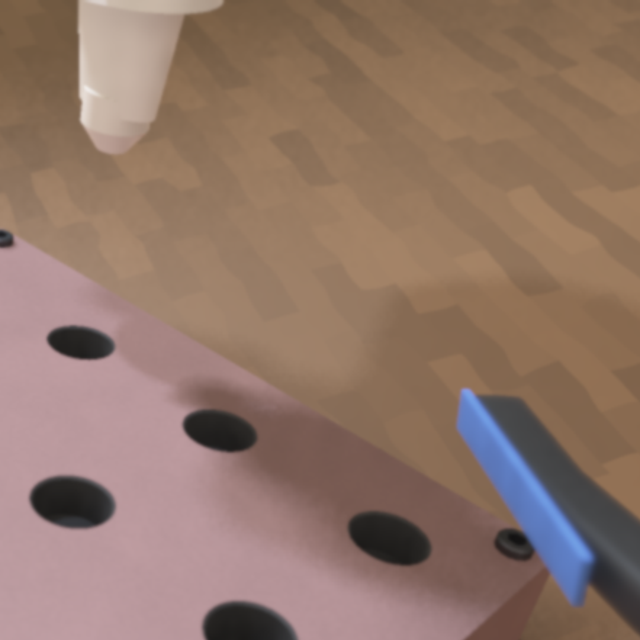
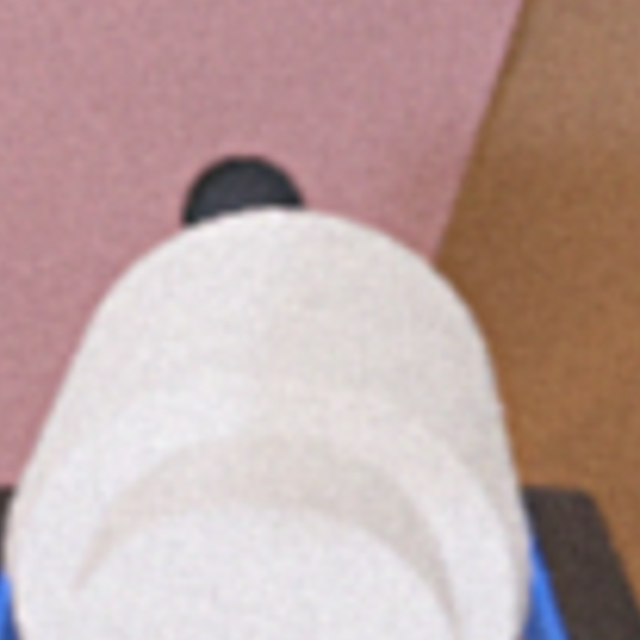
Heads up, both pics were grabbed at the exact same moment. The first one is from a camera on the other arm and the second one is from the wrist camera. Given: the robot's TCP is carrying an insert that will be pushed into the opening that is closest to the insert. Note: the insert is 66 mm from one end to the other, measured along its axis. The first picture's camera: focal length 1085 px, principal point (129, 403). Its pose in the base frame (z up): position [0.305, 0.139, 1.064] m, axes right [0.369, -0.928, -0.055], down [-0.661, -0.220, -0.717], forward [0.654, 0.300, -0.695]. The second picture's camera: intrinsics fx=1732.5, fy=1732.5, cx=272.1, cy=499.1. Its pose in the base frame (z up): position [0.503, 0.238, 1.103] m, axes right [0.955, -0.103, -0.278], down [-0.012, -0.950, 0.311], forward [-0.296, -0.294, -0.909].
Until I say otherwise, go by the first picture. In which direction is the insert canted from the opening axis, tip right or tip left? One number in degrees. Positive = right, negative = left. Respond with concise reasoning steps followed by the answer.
Tip at (111, 148)
20 mm back along its center line: (126, 34)
If it were straight, that would be at (128, 34)
The difference has a component of 2.2 px left
At about 5.94 px/mm, that's 2.2 / 5.94 = 0.4 mm
Its rear end leans asin(0.4 / 20) = 1° that way, so its tip points right
Answer: +1
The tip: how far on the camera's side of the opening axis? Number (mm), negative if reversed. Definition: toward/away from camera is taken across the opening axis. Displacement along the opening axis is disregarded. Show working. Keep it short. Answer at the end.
The first picture: tip at (111, 148), opening at (81, 342)
The second picture: tip at (294, 303), opening at (243, 216)
Let g be the gap along the axis, d the offset away from the first picture's camera, and s the offset to the right in the first picture
s ≈ 0.3 mm
In the first picture it looks 35.1 mm out along the axis: 0.88 g + 0.48 d = 35.1
In the second picture it looks 4.8 mm across the axis (right is positive): 0.87 d + 0.5 s = 4.8
Solving: g = 37.0 mm, d = 5.3 mm
Answer: -5.3
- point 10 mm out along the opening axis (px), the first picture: (88, 296)
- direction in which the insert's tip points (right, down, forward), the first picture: [-0.13, 0.82, 0.56]
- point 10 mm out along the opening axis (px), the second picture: (242, 241)
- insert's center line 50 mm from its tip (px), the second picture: (269, 554)
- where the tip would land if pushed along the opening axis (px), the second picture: (290, 197)
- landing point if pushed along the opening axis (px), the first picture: (84, 329)
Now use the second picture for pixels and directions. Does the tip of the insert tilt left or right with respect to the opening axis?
right
